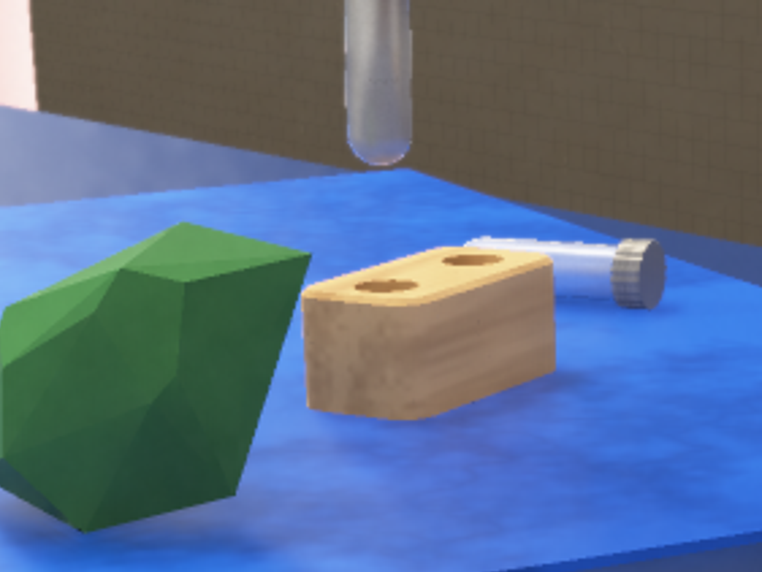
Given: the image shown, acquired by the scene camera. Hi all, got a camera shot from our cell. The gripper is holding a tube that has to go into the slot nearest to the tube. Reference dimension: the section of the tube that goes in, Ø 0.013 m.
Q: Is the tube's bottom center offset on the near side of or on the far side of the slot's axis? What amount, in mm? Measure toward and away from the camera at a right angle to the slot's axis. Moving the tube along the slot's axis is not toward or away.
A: Unclear from this view: somewhere between 12.0 mm to the near side and 1.0 mm to the far side. A closer look or another angle would help.
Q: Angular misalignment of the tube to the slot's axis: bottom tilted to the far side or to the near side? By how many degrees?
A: Near side, 2°
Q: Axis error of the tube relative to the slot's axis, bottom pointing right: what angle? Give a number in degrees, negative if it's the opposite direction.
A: -1
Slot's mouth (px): [386, 286]
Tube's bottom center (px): [380, 164]
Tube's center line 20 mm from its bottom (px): [378, 63]
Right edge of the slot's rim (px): [419, 284]
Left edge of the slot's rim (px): [353, 287]
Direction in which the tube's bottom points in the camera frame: [0.00, 0.96, 0.27]
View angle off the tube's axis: 83°
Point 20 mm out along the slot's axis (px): [382, 188]
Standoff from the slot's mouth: 26.1 mm
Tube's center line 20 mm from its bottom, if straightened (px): [375, 64]
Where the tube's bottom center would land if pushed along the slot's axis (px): [386, 293]
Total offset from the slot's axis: 7.7 mm
